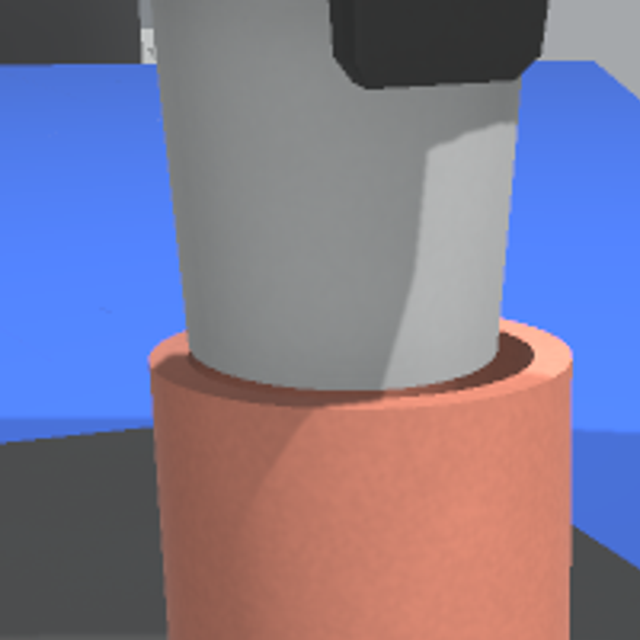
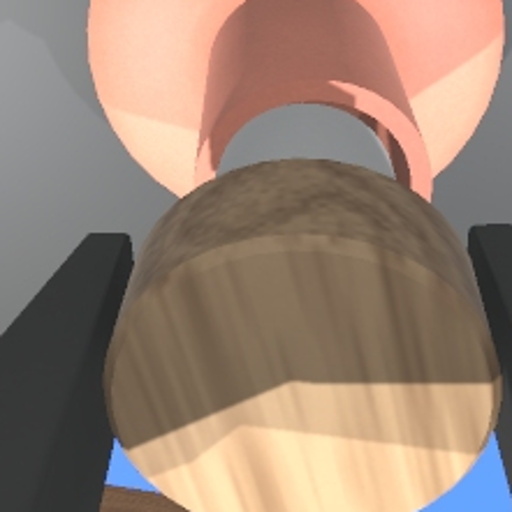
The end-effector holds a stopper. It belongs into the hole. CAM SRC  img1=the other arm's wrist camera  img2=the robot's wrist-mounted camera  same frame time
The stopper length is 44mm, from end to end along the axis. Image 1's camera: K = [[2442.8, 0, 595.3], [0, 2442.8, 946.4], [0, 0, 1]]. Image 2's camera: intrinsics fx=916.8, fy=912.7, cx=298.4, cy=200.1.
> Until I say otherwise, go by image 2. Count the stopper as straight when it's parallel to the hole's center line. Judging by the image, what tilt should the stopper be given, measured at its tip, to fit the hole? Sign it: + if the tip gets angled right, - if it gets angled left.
-3°

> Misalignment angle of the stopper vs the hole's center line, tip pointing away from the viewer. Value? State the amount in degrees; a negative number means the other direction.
0

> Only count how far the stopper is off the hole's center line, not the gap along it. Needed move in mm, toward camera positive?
-2 mm

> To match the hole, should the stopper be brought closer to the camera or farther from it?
Farther
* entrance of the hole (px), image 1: [361, 354]
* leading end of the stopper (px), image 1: [343, 343]
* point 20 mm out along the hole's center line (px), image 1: [353, 81]
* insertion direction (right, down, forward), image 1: [-0.01, 0.89, 0.46]
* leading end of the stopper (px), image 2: [305, 183]
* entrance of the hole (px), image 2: [313, 191]
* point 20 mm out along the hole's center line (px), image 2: [322, 272]
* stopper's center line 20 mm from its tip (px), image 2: [304, 266]
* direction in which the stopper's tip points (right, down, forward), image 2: [0.01, -0.49, 0.87]
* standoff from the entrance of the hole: 1 mm
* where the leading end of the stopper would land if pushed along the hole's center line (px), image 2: [305, 179]
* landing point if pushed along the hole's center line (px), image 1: [344, 359]
